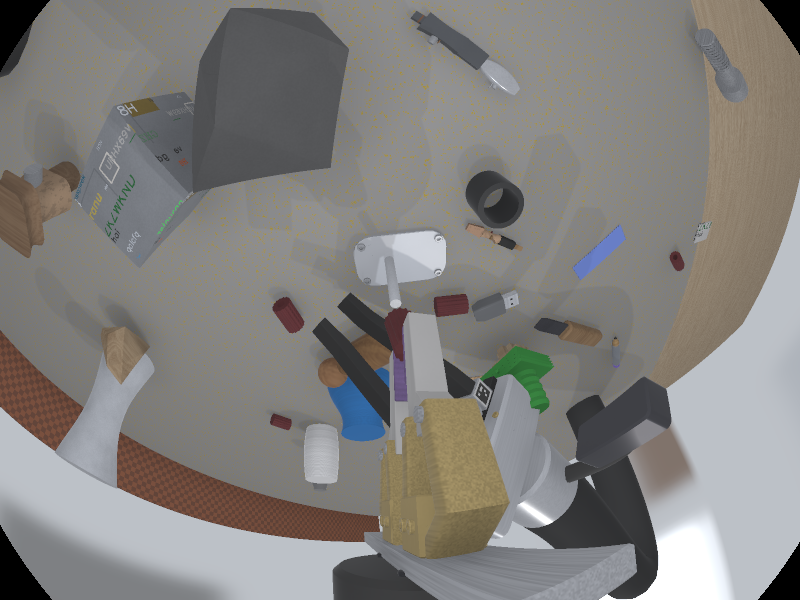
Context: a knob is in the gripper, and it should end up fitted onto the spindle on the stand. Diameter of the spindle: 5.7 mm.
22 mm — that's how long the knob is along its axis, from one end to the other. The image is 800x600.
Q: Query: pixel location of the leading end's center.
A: (399, 320)
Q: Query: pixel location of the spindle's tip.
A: (395, 303)
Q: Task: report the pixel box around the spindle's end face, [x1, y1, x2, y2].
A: [390, 299, 401, 307]
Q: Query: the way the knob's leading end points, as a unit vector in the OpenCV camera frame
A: [-0.24, -0.46, 0.86]
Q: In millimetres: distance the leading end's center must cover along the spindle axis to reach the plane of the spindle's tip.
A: 13 mm
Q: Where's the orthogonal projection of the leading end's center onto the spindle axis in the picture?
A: (398, 322)
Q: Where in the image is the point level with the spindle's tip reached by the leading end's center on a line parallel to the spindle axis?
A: (396, 301)
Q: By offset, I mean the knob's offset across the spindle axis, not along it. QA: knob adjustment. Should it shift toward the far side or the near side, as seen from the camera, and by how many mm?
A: Far side, 1 mm
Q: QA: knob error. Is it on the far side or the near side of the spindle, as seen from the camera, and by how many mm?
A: Near side, 1 mm
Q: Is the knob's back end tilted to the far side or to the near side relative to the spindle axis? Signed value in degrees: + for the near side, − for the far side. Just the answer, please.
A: 12
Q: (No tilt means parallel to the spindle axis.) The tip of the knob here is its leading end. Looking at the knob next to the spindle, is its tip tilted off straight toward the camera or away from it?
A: Its tip is tilted off away from the camera.
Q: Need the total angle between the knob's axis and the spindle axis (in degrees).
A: 14
